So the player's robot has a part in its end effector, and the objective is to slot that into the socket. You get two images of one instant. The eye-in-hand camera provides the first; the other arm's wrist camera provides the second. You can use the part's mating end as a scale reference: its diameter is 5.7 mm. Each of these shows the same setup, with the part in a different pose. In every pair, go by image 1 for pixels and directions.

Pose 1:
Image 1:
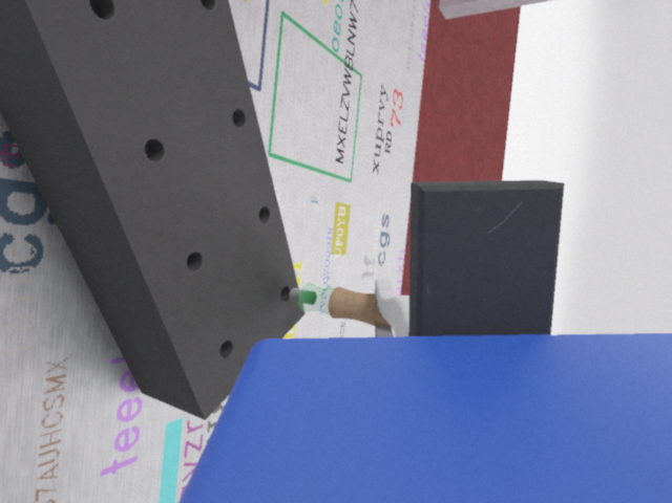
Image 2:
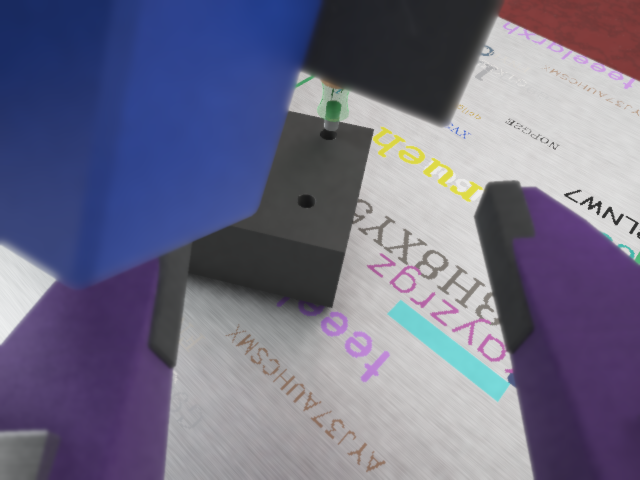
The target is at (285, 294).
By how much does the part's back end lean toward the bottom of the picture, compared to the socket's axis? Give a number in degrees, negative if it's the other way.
0
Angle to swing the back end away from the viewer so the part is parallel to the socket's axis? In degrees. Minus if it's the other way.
0
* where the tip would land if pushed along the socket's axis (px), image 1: (287, 293)

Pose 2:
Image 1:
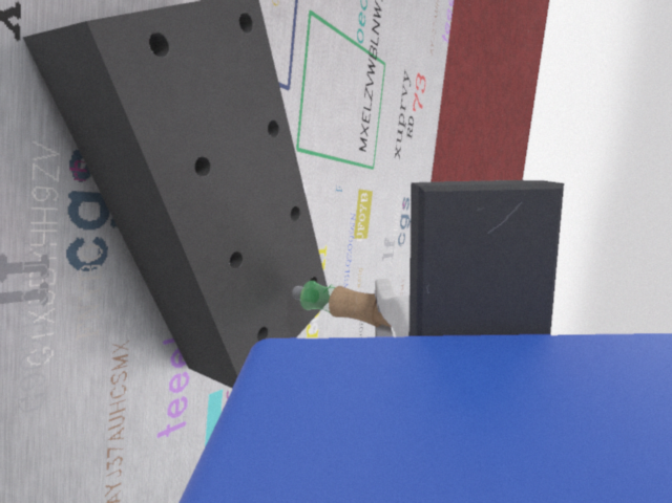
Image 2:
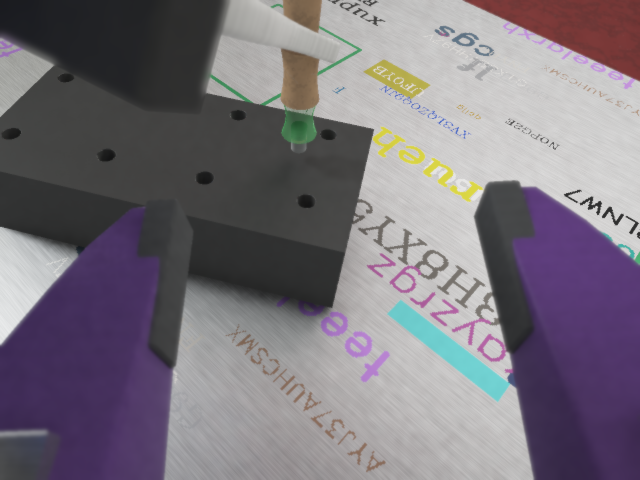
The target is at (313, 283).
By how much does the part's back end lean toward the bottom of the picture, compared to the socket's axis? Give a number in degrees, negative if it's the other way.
-2
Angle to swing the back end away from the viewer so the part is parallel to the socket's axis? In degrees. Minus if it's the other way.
2
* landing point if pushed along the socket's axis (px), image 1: (287, 290)
